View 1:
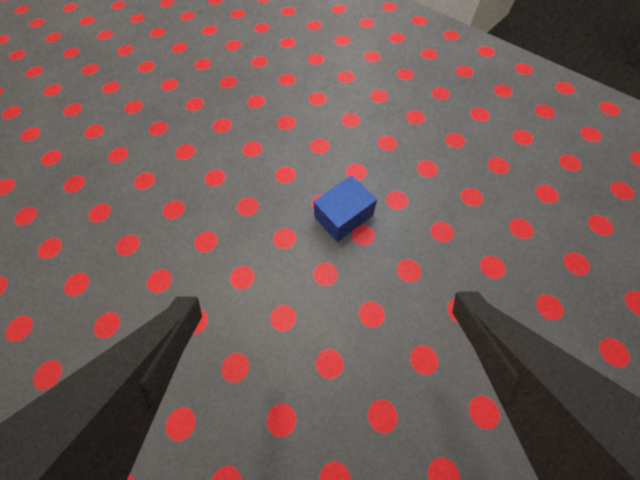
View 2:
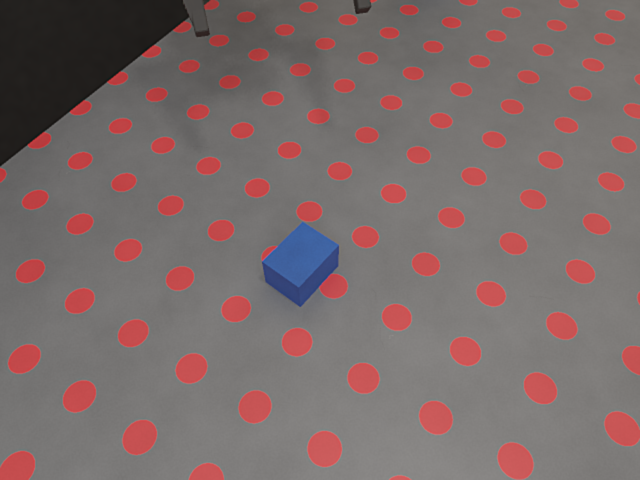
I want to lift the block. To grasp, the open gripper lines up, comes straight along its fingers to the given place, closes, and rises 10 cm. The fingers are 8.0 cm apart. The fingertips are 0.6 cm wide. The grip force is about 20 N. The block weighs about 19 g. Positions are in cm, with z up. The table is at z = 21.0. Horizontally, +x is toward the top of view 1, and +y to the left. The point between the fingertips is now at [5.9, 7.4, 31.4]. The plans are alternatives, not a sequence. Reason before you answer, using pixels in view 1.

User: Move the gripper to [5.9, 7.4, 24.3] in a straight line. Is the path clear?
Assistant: Path of the gripper's tip: [326, 304] to [326, 338]
Height above the table: 10.4 cm to 3.3 cm
Nothing is in the way.
Answer: Yes

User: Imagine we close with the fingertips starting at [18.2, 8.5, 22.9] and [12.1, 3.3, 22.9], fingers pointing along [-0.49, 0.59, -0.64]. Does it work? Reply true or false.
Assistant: Open fingertips: [310, 168] and [388, 242]
Their height above the table: 1.9 cm
Way in: clear.
The fingers overlap it by 0.8 cm from their tips.
Width at the pads: 2.6 cm
Once gripped, the pads press on it head-on.
Weight: about 19 g
Center of mass: [344, 208]
The pads can hold that.
Answer: true

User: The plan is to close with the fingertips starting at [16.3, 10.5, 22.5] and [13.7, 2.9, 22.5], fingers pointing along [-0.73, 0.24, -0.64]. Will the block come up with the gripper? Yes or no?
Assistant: Open fingertips: [283, 193] and [391, 223]
Their height above the table: 1.5 cm
Way in: clear.
The fingers overlap it by 1.5 cm from their tips.
Width at the pads: 3.7 cm
Once gripped, the pads press on it head-on.
Weight: about 19 g
Center of mass: [344, 208]
The pads can hold that.
Answer: Yes

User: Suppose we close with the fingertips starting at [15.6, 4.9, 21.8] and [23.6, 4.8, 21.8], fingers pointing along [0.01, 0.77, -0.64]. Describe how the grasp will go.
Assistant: Open fingertips: [359, 205] and [355, 124]
Their height above the table: 0.8 cm
Way in: a finger hits the block at [376, 199].
Answer: A finger hits the block on the way in.

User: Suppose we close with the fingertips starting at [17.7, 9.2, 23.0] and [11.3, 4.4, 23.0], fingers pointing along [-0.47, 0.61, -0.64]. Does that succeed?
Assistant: Open fingertips: [300, 173] and [373, 252]
Their height above the table: 2.0 cm
Way in: clear.
The fingers overlap it by 0.7 cm from their tips.
Width at the pads: 2.6 cm
Once gripped, the pads press on it head-on.
Weight: about 19 g
Center of mass: [344, 208]
The pads can hold that.
Answer: Yes.
